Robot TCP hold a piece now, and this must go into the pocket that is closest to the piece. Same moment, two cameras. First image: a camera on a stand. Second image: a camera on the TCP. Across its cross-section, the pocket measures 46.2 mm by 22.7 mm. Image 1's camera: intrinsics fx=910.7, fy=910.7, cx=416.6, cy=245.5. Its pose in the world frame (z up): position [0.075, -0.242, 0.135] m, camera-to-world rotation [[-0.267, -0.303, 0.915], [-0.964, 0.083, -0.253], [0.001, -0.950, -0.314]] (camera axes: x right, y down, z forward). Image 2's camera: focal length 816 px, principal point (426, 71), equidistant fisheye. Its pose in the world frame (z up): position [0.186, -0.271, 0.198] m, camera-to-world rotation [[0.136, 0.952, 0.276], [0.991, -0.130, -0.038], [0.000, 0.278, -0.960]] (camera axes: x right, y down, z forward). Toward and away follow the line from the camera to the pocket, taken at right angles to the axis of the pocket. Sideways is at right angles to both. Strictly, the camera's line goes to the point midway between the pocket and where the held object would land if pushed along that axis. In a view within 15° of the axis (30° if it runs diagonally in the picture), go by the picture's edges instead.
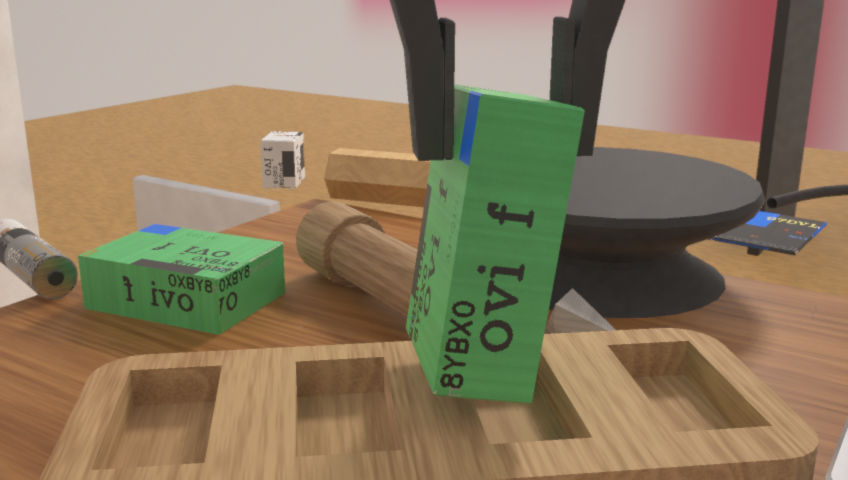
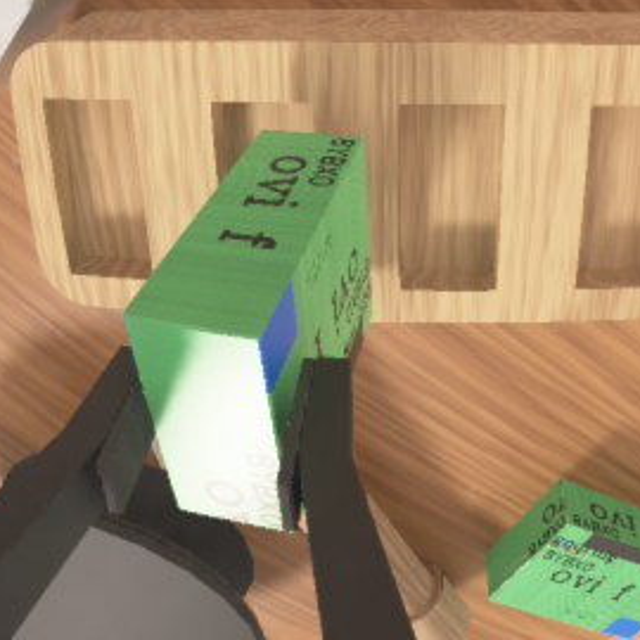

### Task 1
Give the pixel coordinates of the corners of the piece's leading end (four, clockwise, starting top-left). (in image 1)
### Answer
(407, 330), (485, 338), (528, 403), (434, 395)

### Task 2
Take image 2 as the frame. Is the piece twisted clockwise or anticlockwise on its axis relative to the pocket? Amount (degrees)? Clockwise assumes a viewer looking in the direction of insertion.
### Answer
1° anticlockwise

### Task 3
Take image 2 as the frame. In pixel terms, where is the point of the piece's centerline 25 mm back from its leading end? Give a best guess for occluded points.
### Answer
(285, 293)

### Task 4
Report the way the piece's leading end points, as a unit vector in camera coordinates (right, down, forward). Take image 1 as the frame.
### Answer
[-0.14, 0.97, 0.20]

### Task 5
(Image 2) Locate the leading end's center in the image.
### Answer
(320, 225)

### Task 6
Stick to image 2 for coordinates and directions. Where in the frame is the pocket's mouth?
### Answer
(266, 199)

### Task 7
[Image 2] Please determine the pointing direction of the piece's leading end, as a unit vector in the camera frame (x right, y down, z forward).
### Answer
[0.16, -0.36, 0.92]

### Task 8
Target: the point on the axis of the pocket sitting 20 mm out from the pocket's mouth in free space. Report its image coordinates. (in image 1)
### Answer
(520, 314)

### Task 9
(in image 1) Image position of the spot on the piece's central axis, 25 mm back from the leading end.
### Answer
(479, 262)

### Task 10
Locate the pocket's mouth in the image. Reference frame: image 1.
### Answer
(517, 391)

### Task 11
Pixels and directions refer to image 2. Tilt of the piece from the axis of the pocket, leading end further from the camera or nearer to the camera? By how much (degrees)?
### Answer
8° nearer

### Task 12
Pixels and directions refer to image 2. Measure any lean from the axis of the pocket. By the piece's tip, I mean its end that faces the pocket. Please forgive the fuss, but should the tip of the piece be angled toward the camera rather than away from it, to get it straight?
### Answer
No

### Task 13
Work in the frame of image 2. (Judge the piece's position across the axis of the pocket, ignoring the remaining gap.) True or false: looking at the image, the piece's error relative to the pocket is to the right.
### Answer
True

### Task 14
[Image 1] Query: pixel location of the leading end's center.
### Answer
(462, 363)

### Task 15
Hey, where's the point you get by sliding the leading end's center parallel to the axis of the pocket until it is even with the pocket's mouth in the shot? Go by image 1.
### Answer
(462, 389)

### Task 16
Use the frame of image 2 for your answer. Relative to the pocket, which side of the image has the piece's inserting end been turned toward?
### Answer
Right

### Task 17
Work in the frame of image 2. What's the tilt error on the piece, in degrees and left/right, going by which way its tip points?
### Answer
7° right

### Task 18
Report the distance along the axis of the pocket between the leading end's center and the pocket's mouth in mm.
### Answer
7 mm

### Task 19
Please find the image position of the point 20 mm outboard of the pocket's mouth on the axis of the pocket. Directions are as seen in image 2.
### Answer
(249, 241)

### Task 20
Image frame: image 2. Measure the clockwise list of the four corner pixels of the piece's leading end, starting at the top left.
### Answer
(265, 130), (362, 137), (371, 310), (284, 300)

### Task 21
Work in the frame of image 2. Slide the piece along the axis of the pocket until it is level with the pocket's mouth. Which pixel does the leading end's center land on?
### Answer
(323, 212)

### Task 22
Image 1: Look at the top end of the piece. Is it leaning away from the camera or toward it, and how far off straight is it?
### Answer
Away from the camera, 7 degrees
